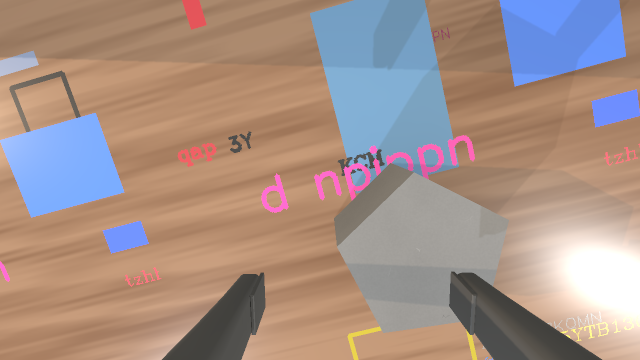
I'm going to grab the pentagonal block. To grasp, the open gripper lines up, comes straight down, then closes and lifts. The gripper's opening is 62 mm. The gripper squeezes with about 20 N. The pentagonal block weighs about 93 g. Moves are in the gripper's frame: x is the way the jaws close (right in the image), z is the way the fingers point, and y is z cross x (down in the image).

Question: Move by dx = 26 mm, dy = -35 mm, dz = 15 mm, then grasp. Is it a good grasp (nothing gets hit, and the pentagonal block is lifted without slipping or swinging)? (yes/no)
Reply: no

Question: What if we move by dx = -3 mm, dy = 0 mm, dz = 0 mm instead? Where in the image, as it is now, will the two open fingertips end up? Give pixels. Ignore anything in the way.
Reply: (257, 289) and (441, 288)

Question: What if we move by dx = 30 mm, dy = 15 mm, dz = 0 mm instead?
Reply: (354, 331) and (537, 331)

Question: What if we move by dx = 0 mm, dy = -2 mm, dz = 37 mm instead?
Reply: (280, 244) and (417, 243)
